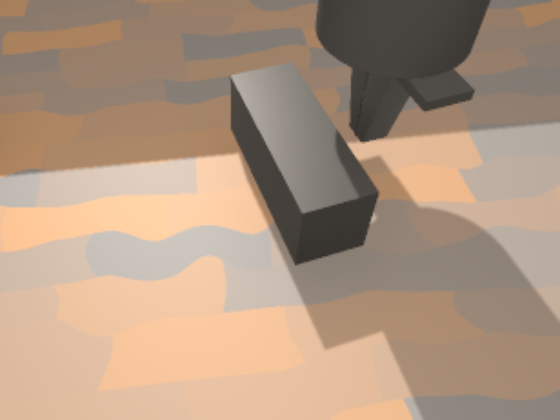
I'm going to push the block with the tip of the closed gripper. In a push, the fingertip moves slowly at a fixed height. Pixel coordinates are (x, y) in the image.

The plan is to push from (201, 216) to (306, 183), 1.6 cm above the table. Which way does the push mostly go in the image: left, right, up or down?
right

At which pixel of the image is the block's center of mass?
(293, 156)

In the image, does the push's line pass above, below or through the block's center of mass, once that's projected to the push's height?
Below it

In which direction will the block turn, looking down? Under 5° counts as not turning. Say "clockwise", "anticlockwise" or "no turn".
anticlockwise
